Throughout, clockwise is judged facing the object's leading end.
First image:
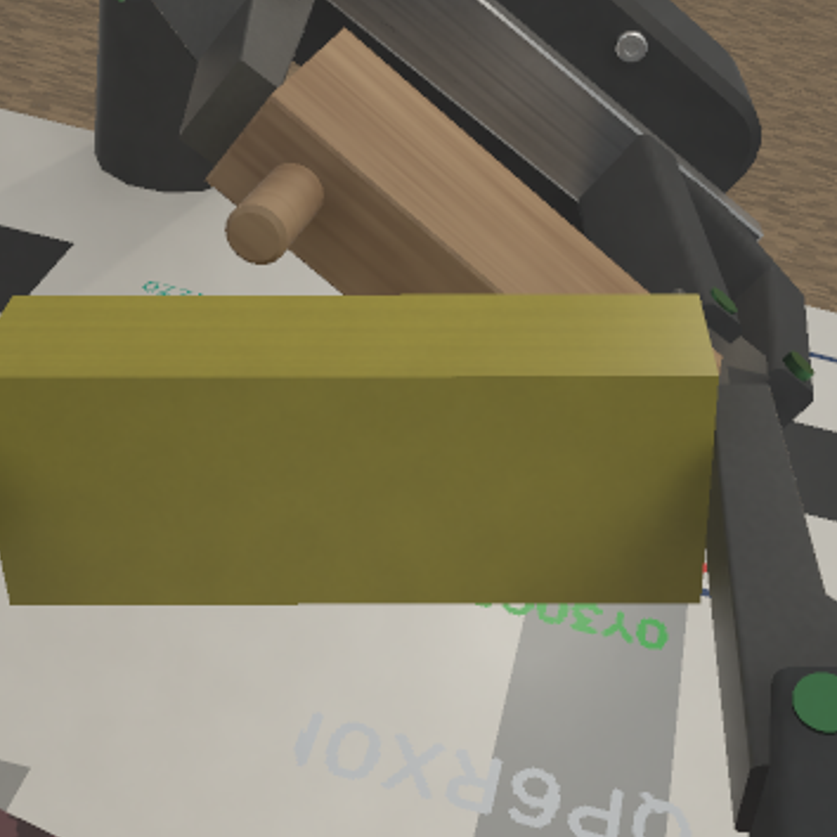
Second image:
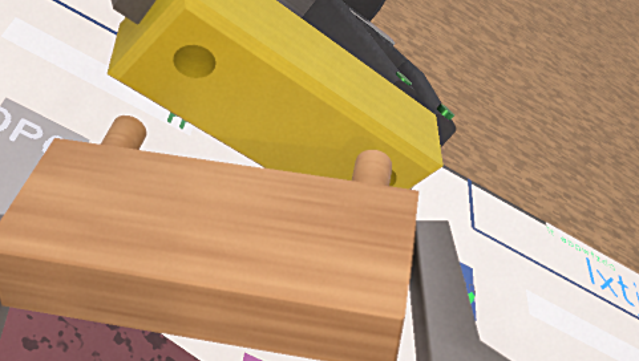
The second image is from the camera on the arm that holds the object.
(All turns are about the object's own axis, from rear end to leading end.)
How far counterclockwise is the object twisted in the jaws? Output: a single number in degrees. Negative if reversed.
+1.5
